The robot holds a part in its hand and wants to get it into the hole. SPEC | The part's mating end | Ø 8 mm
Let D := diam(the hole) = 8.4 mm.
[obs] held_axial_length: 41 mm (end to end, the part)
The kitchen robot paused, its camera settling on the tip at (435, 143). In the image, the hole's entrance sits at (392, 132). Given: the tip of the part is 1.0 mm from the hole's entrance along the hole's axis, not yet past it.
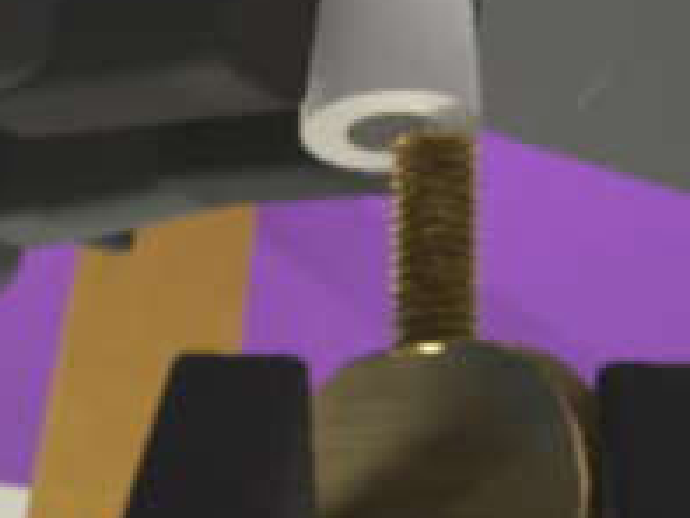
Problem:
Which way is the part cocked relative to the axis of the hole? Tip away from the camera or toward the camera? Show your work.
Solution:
If it were straight, the part would be seen about 65° from end-on
It's seen about 72° from end-on
Its back end leans 72 - 65 = 7° away from the camera, so its tip points toward the camera
=> toward
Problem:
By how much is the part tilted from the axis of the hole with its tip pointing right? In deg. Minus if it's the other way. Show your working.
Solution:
Tip at (435, 143)
30 mm back along its center line: (436, 501)
If it were straight, that would be at (460, 495)
The difference has a component of 24.2 px left
At about 12.8 px/mm, that's 24.2 / 12.8 = 1.9 mm
Its back end leans asin(1.9 / 30) = 4° that way, so its tip points right
=> 4
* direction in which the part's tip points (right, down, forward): [-0.01, -0.94, 0.34]
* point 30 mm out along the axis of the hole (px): (411, 484)
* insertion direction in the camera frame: [-0.07, -0.89, 0.45]
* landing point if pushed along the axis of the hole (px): (435, 132)
